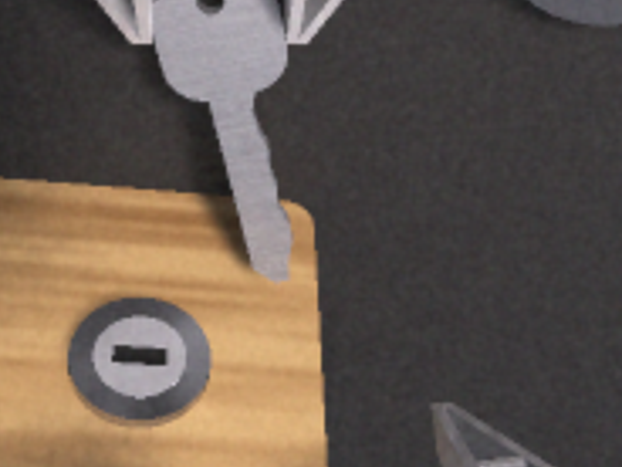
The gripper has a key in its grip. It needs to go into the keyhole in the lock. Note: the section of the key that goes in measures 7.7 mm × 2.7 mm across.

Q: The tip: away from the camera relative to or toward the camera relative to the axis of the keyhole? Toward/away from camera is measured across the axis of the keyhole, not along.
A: Away
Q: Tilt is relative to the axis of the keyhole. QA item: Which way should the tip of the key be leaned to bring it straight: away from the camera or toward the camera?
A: The tip should be leaned 20° away from the camera.
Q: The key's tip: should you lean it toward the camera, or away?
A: away
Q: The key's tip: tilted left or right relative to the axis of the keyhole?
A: Right
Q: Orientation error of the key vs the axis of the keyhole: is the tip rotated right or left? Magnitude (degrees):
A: 21° right
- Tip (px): [281, 276]
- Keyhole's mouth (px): [140, 355]
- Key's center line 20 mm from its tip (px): [253, 163]
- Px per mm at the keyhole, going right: 6.8
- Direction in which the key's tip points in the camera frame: [0.24, 0.91, 0.35]
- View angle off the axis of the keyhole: 33°
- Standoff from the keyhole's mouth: 2 mm
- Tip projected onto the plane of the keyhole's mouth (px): [280, 285]
